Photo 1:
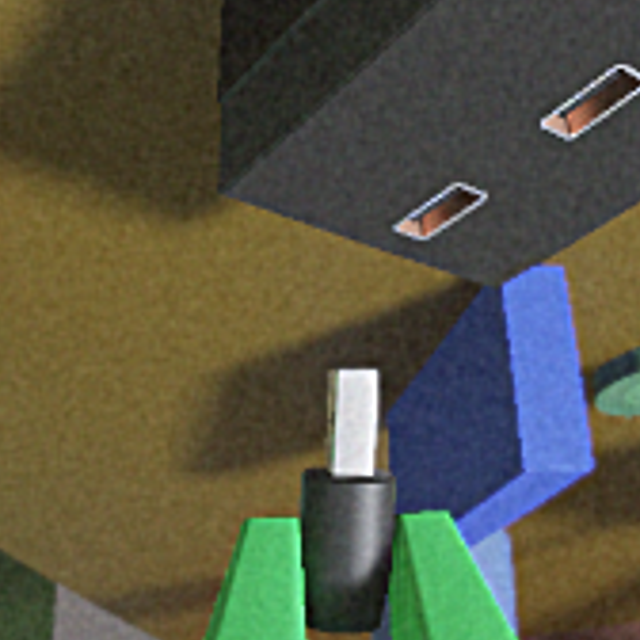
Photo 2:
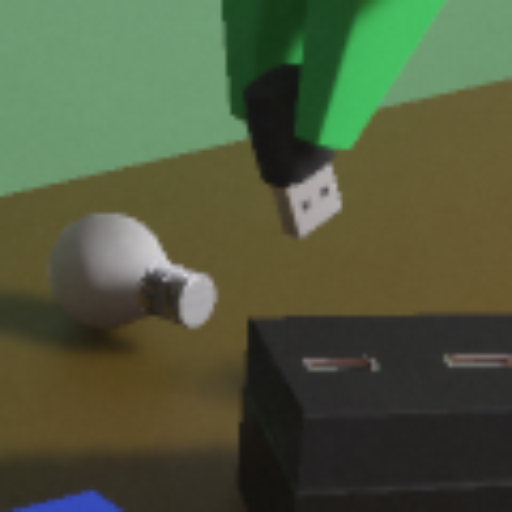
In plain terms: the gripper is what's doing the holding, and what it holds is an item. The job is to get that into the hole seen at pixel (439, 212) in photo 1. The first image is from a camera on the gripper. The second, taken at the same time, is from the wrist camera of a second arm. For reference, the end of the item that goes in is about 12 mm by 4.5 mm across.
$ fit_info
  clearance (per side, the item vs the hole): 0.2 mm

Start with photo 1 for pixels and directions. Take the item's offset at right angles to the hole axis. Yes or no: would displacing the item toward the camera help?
No
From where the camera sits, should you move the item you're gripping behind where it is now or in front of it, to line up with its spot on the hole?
Behind
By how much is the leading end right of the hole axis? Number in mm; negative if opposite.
-12.3
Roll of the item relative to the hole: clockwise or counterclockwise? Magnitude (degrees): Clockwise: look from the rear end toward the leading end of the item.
32° counterclockwise
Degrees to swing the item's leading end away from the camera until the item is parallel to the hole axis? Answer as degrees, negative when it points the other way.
21
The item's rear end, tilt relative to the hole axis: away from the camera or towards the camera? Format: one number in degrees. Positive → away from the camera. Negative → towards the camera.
21
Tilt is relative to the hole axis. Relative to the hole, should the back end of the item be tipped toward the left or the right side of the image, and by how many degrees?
Toward the right side, 5 degrees
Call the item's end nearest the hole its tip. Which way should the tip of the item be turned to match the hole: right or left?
Left
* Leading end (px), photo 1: [352, 370]
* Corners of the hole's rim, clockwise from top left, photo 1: [396, 227], [457, 185], [484, 196], [423, 237]
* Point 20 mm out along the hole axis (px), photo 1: [453, 349]
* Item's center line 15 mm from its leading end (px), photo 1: [346, 497]
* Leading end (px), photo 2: [313, 221]
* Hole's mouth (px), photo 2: [340, 364]
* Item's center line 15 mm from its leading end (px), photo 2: [295, 153]
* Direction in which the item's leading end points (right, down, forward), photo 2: [0.18, 0.77, 0.61]
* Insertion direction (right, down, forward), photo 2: [-0.09, 0.91, 0.39]
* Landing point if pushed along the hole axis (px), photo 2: [305, 340]
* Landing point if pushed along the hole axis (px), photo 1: [345, 197]
